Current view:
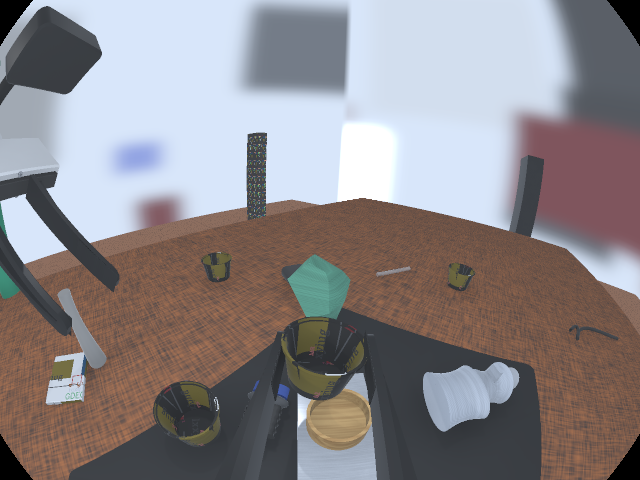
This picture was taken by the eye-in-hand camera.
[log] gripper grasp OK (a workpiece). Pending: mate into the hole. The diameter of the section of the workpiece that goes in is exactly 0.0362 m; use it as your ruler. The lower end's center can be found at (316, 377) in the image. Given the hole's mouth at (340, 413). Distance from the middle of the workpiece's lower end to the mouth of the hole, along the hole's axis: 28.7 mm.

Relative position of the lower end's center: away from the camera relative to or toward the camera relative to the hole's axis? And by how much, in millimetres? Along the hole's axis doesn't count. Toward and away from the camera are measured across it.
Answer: away, 8.8 mm
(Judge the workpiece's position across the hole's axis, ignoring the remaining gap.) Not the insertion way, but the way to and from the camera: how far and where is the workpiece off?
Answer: 8.8 mm too far from the camera
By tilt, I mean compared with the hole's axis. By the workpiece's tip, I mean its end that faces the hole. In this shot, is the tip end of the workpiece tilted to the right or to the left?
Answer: It's tilted to the left.
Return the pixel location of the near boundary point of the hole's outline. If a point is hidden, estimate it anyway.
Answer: (336, 438)
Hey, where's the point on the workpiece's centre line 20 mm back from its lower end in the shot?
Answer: (322, 356)
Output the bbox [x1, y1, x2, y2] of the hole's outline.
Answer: [310, 390, 369, 438]
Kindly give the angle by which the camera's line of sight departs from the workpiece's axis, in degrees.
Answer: 40°
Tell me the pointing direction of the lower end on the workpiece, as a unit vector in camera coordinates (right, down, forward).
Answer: [-0.17, 0.94, 0.28]
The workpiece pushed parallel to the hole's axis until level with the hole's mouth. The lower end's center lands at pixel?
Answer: (314, 400)
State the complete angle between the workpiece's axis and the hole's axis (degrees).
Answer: 8°
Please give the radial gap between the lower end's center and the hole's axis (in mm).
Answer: 20.8 mm
